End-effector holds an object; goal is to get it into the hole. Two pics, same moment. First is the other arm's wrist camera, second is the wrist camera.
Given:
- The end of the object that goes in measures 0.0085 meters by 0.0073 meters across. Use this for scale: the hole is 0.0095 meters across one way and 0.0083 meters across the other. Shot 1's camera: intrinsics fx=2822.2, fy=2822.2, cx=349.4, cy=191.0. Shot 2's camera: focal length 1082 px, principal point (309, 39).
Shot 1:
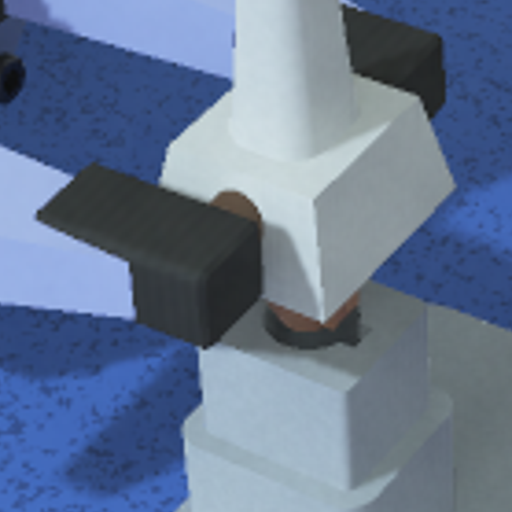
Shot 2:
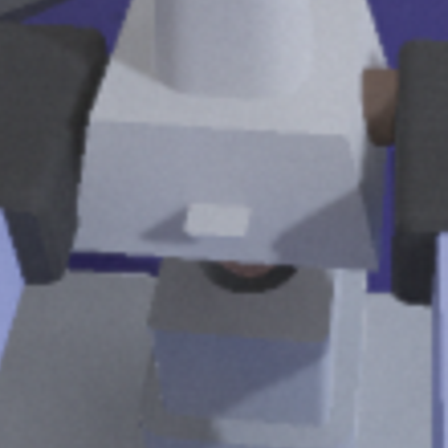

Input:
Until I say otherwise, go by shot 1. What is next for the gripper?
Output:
It's lined up and straight, so slide it straight in.
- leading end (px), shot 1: (307, 314)
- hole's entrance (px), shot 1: (311, 317)
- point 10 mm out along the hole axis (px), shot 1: (305, 226)
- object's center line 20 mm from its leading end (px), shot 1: (295, 127)
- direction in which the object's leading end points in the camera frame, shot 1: [0.04, 0.78, 0.62]
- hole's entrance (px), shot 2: (251, 249)
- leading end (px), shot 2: (250, 252)
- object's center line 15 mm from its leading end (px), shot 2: (239, 113)
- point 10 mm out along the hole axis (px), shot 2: (244, 161)
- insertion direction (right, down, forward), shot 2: [0.01, 0.76, 0.65]
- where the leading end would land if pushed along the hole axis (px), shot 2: (250, 253)
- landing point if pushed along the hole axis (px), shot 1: (307, 315)
